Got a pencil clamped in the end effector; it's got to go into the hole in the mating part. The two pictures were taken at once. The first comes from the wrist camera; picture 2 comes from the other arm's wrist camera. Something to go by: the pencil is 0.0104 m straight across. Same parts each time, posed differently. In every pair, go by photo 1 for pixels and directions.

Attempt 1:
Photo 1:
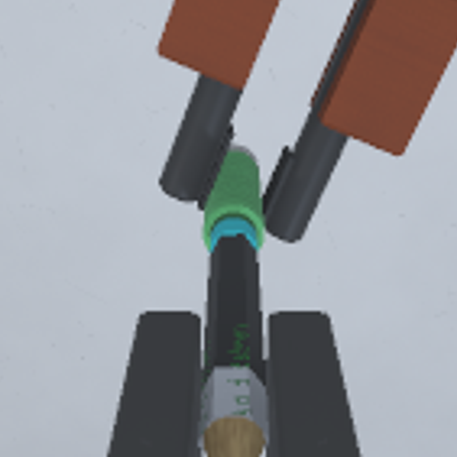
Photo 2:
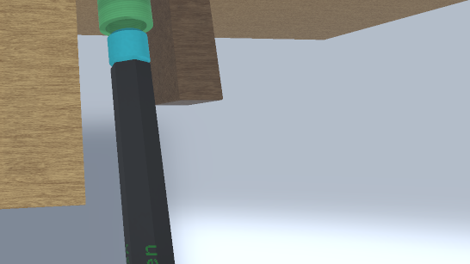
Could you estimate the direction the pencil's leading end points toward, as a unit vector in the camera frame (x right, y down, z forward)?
[0.00, -0.48, 0.88]

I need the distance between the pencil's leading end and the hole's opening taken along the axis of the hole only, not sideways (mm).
2

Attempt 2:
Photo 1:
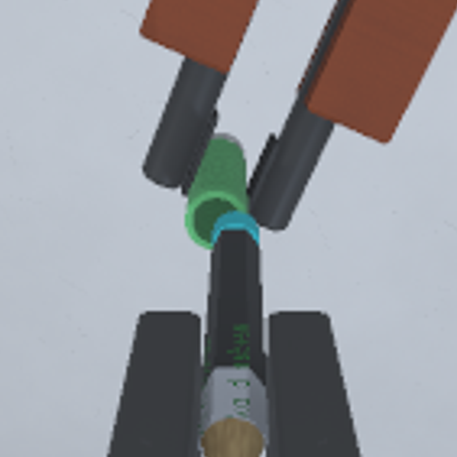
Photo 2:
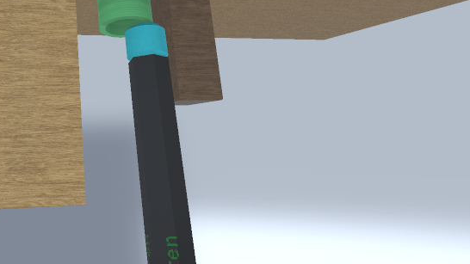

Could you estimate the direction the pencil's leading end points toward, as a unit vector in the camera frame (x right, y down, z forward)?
[0.01, -0.50, 0.87]

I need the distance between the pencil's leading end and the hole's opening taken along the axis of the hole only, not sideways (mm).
0

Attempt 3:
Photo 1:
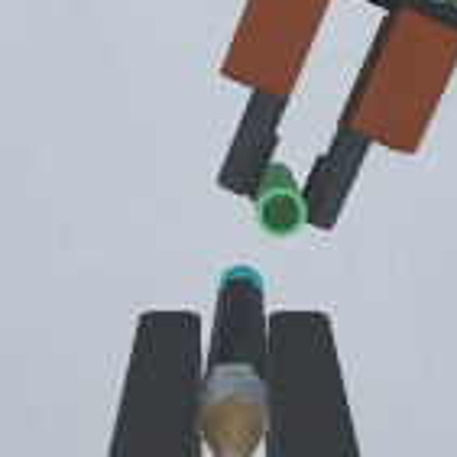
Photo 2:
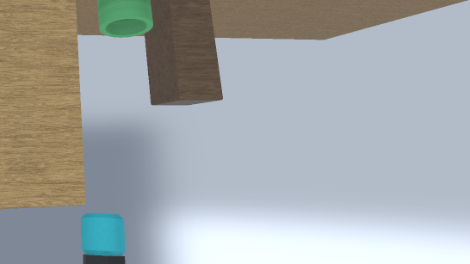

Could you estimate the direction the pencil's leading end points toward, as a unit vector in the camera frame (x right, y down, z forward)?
[0.02, -0.30, 0.95]

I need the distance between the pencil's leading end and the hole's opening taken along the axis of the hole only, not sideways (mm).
45
